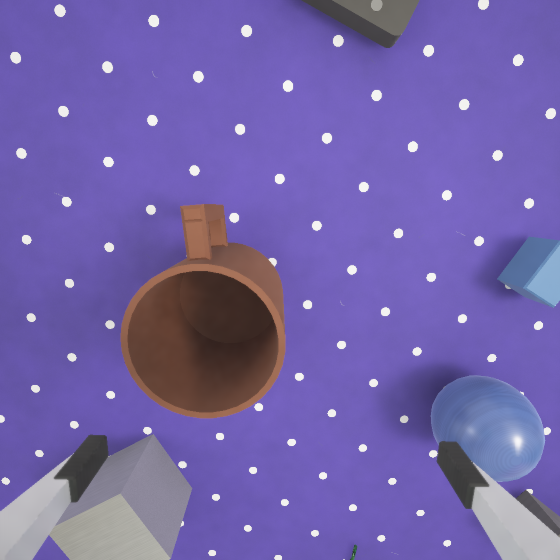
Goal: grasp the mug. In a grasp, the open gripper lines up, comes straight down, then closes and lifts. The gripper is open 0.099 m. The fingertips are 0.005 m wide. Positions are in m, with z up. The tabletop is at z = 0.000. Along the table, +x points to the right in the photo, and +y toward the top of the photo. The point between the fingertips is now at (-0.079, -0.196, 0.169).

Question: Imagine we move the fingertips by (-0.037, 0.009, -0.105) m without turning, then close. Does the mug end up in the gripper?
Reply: Yes

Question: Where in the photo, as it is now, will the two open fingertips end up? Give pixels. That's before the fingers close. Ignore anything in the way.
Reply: (129, 311) and (297, 314)

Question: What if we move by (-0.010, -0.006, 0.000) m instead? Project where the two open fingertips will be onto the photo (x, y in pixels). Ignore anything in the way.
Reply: (78, 461) and (403, 467)

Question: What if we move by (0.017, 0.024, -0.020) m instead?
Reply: (178, 342) and (465, 348)

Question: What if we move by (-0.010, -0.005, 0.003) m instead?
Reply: (72, 467) and (407, 473)

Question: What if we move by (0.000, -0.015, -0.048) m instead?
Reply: (163, 402) and (386, 406)

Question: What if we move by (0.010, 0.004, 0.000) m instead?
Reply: (140, 433) and (471, 439)
